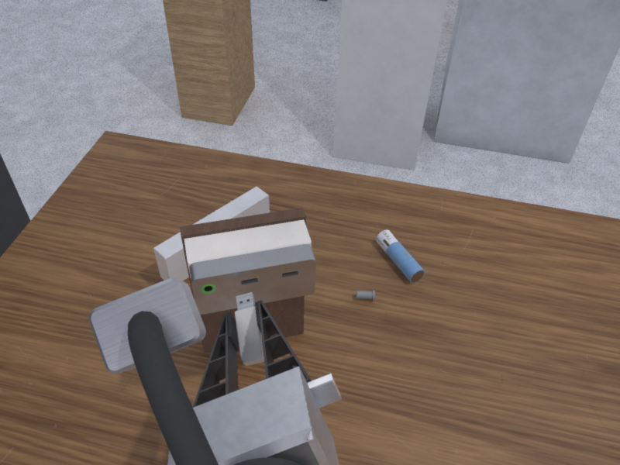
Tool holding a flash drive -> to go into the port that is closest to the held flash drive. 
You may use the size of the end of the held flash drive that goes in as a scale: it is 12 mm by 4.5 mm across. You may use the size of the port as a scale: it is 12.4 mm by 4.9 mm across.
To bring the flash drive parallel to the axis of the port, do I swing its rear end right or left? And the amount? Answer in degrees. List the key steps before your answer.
Tip at (244, 295)
30 mm back along its center line: (250, 334)
If it were straight, that would be at (252, 329)
The difference has a component of 3.1 px left
At about 1.49 px/mm, that's 3.1 / 1.49 = 2.1 mm
Its rear end leans asin(2.1 / 30) = 4° that way, so its tip points right
Answer: right, 4 deg

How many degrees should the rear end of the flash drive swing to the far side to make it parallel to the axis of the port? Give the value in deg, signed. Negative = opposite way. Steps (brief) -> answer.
Tip at (244, 295)
30 mm back along its center line: (250, 334)
If it were straight, that would be at (252, 329)
The difference has a component of 5.8 px to the far side
At about 0.85 px/mm, that's 5.8 / 0.85 = 6.8 mm
Its rear end leans asin(6.8 / 30) = 13° that way, so its tip points to the near side
Answer: -13

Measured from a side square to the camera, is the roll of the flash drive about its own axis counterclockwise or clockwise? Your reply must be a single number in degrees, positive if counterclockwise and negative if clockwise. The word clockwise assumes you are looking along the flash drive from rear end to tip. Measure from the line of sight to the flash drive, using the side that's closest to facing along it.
+15
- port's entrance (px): (249, 281)
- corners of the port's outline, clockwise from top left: (241, 280), (258, 277), (258, 282), (241, 285)
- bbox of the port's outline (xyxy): [241, 277, 258, 285]
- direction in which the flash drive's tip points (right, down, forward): [-0.18, -0.85, 0.50]
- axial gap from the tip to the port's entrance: 11.1 mm
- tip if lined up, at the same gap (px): (252, 293)
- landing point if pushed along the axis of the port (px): (242, 283)
